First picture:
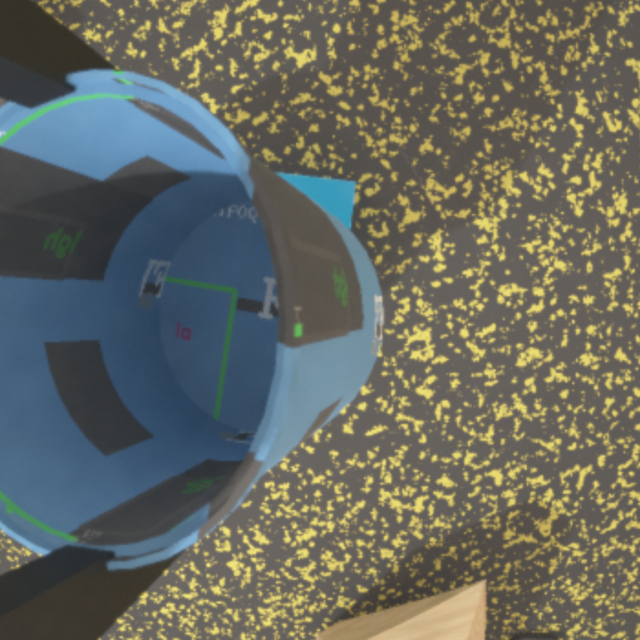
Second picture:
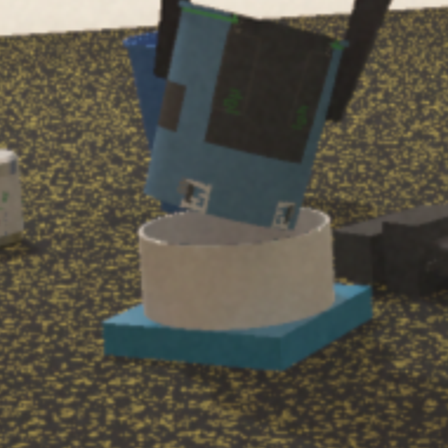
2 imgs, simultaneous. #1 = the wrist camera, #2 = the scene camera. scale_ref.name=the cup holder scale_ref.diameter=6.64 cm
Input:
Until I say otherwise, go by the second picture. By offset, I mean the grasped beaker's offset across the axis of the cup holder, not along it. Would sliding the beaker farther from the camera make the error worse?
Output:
No

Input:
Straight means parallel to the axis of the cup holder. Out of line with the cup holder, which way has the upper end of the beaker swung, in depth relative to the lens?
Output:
Away from the lens

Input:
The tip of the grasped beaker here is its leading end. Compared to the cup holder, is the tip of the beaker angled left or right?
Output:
Left.

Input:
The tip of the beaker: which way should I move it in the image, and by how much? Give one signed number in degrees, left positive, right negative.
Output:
-17°
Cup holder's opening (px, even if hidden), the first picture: [187, 318]
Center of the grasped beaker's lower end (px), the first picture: [262, 316]
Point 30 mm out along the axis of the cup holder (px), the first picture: [144, 357]
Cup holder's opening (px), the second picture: [234, 224]
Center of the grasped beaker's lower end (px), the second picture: [219, 210]
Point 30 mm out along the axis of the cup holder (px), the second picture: [229, 142]
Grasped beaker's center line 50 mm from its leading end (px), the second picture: [253, 71]
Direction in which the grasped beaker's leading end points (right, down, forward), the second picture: [-0.24, 0.97, -0.02]
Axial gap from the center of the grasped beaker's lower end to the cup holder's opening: 9.5 mm
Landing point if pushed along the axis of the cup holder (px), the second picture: [221, 236]
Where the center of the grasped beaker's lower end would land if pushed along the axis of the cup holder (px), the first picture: [269, 306]
